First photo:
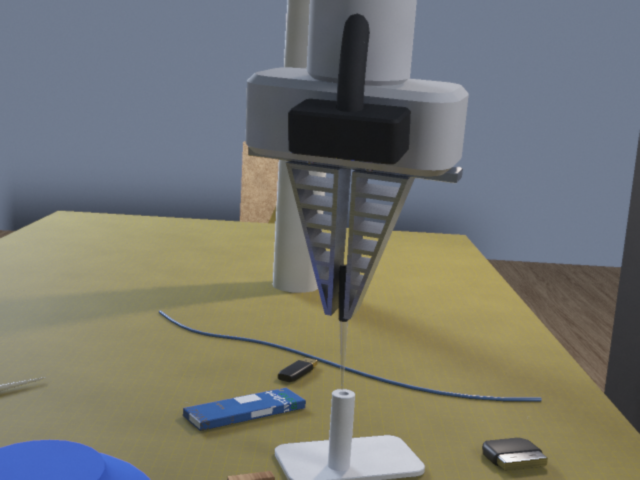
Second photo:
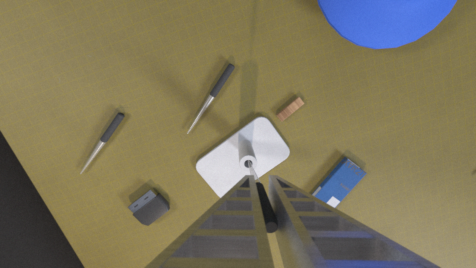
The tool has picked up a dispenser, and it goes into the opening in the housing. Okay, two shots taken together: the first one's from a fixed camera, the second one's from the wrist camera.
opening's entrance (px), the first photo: (343, 393)
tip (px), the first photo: (342, 390)
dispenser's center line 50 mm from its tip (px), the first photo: (343, 314)
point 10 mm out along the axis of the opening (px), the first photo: (344, 378)
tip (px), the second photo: (248, 160)
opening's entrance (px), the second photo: (248, 163)
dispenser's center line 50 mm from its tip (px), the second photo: (258, 190)
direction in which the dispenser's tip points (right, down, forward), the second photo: [-0.06, -0.20, 0.98]
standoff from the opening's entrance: 3.7 mm
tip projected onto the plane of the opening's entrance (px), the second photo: (248, 158)
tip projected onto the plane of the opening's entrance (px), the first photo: (341, 395)
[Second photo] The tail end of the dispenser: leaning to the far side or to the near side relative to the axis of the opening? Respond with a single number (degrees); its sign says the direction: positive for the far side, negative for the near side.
-0.9
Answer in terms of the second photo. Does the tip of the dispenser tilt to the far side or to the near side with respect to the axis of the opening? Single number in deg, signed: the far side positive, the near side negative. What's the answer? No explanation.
+0.9
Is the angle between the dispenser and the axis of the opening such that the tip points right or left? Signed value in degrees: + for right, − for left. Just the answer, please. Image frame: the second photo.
-2.5
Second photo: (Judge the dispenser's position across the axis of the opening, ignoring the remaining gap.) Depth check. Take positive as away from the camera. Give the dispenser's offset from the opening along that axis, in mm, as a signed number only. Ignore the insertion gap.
-4.2
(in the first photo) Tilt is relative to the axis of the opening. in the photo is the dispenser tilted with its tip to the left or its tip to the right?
right
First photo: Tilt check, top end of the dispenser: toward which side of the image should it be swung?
Right
